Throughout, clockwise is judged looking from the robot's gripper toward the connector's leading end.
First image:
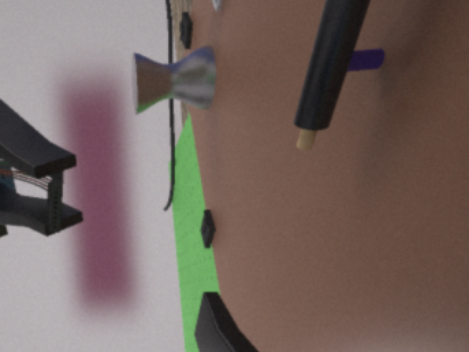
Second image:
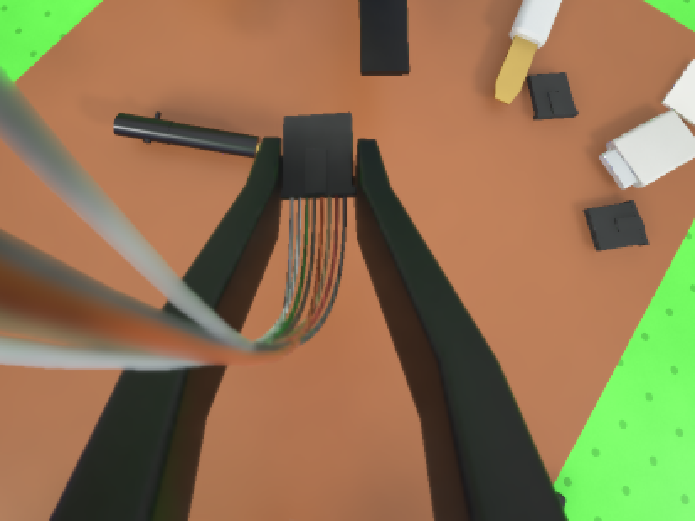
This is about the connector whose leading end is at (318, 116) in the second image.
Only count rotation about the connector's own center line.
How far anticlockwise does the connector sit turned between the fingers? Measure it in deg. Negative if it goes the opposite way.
+10
